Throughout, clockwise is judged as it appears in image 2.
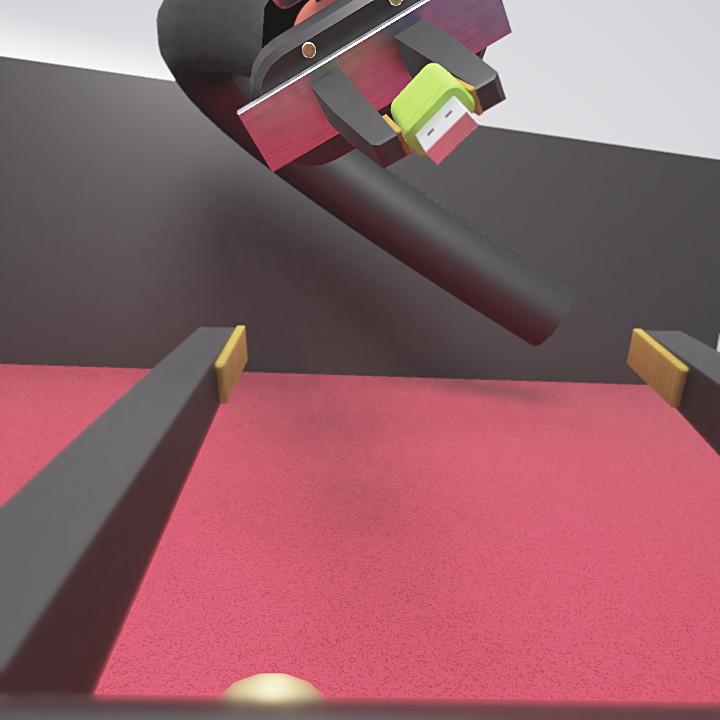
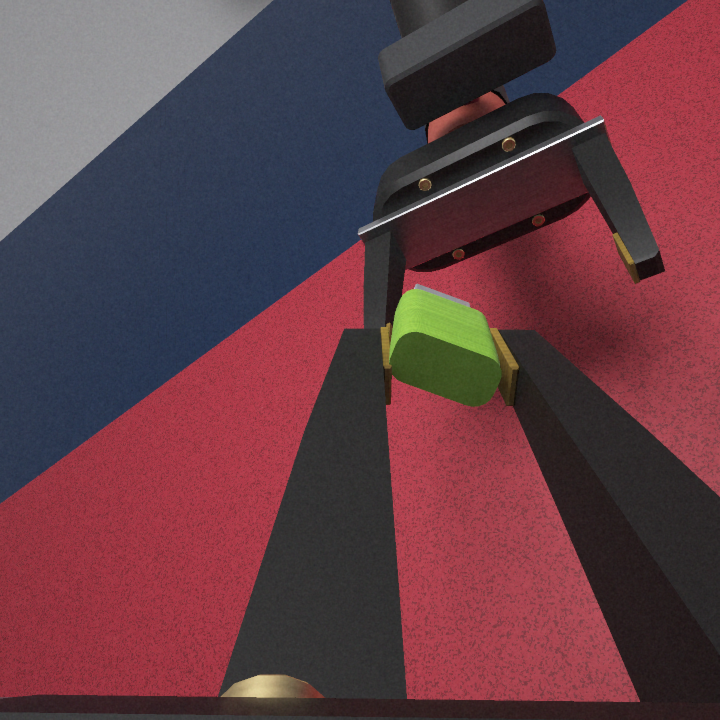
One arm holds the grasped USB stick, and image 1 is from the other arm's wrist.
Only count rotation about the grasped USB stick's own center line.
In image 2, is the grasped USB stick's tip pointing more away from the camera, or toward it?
away
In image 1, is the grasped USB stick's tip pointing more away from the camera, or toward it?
toward
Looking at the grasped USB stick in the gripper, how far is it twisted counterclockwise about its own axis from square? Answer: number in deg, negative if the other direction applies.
-19
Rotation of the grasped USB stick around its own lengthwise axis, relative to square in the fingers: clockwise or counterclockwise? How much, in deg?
clockwise, 19 deg
